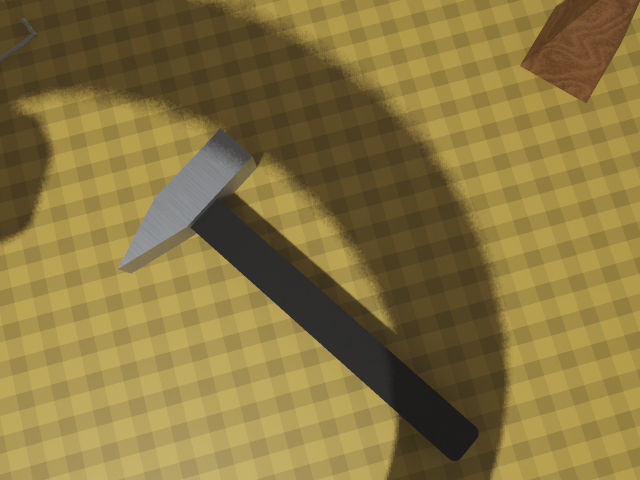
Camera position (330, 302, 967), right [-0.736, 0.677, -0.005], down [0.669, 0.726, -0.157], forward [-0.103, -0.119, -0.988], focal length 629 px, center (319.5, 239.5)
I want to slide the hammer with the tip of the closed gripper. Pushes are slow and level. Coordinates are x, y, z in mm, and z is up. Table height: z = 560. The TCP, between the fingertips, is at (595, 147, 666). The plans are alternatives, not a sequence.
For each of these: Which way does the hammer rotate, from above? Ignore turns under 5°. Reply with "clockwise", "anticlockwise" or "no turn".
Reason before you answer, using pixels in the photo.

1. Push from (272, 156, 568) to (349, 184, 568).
Center of mass: (209, 212)
Path: (238, 116) to (177, 224)
Looking along the push, its line passes 16 mm right of the center of mass.
Pushing on the right turns it counterclockwise.
Answer: anticlockwise

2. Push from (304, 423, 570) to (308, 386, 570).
Center of mass: (209, 212)
Path: (490, 460) to (443, 419)
The line of the push goes through the center of mass.
That leaves almost no lever to turn it.
Answer: no turn
